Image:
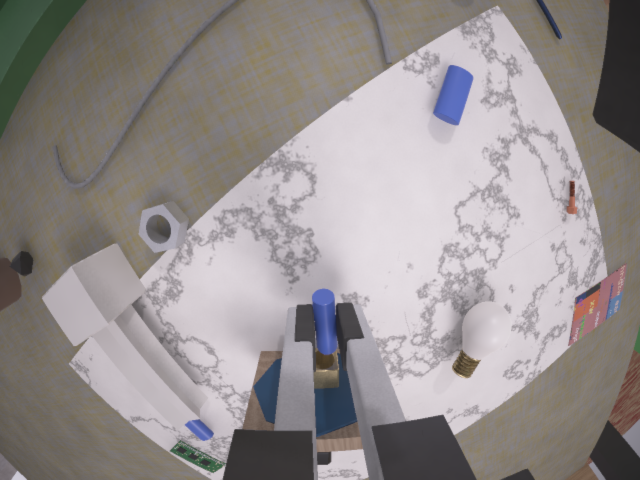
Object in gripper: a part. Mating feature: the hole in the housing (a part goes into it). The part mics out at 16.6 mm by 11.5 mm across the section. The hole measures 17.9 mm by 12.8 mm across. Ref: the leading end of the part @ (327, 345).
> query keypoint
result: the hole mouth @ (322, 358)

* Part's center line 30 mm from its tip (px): (323, 299)
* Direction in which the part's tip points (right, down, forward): [0.08, 0.94, 0.33]
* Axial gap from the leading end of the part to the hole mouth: 6.3 mm
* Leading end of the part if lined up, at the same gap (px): (322, 349)
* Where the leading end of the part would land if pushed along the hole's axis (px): (327, 354)

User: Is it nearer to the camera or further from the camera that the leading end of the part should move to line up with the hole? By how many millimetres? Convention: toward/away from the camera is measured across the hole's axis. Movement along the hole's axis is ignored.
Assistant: Nearer, 3.8 mm

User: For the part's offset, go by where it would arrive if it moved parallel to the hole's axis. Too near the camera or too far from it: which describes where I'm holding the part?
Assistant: Too far from it.

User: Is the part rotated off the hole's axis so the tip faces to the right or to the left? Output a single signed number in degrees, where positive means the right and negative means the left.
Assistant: 2

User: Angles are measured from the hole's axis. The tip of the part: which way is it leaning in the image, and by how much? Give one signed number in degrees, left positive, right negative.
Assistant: -2°
